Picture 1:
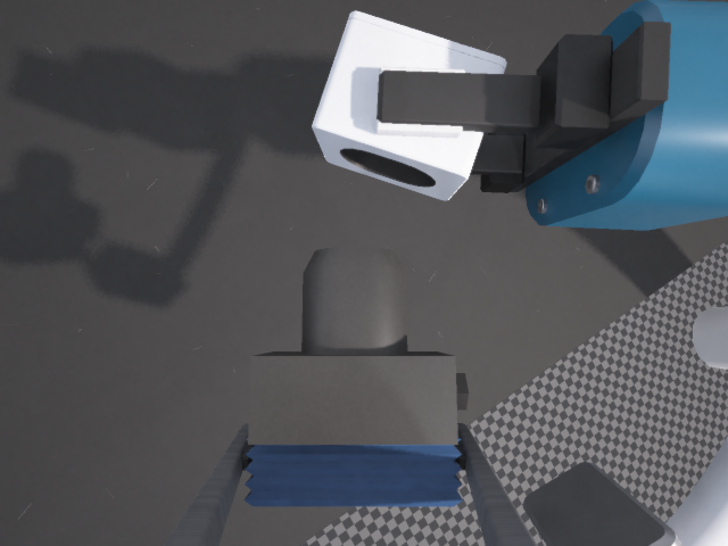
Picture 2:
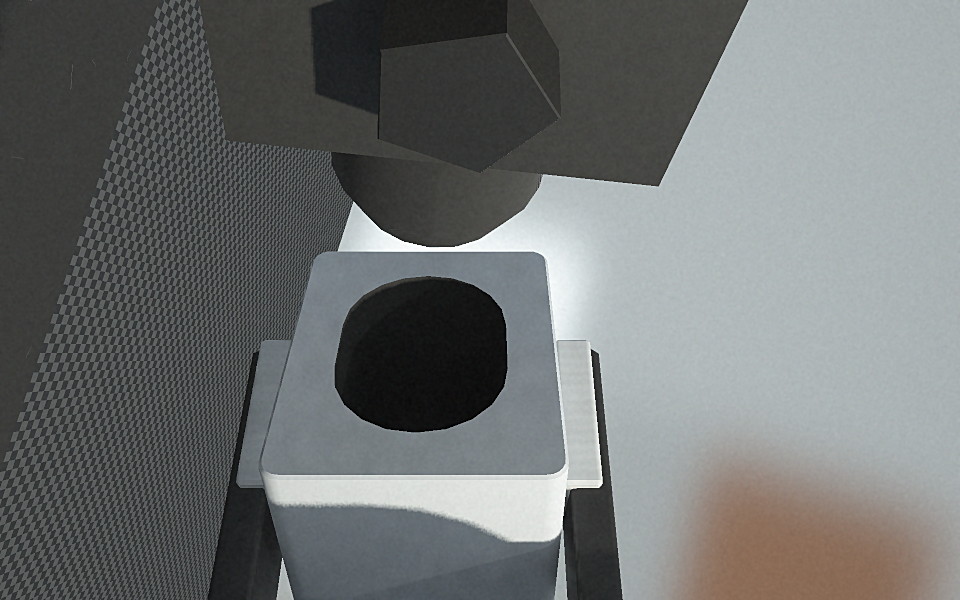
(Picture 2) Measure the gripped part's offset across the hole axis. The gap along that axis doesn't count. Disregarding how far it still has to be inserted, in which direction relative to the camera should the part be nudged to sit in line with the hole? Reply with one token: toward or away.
toward
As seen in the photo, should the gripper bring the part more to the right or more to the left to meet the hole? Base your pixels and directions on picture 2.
It should bring it more to the left.
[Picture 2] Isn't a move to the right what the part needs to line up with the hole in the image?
No
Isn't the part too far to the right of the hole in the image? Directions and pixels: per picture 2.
Yes
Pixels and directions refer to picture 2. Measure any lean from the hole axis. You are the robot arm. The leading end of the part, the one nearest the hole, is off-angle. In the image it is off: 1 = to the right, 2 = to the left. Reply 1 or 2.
2
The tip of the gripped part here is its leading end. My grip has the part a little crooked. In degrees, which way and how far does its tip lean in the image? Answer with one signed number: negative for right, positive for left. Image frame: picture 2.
6°
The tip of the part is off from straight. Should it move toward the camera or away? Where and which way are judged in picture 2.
toward
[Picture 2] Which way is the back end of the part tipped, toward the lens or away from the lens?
Toward the lens
